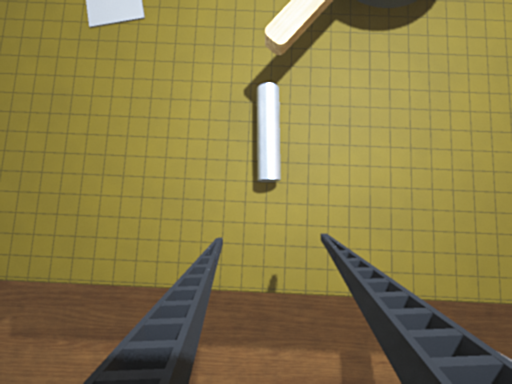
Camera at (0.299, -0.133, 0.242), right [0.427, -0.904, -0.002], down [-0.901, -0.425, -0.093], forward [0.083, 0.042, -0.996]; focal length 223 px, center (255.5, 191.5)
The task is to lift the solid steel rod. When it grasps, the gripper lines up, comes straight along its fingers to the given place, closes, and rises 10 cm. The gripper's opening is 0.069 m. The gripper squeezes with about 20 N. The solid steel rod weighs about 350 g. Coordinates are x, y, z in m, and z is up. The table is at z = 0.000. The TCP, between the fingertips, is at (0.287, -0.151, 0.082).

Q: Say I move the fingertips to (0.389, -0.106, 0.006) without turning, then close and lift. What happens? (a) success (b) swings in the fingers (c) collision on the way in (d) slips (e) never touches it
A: a

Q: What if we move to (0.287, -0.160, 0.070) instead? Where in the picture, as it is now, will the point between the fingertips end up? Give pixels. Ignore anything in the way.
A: (281, 242)

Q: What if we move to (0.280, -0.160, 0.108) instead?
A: (284, 262)

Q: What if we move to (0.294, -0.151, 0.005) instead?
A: (269, 223)

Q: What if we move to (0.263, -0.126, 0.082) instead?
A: (225, 254)
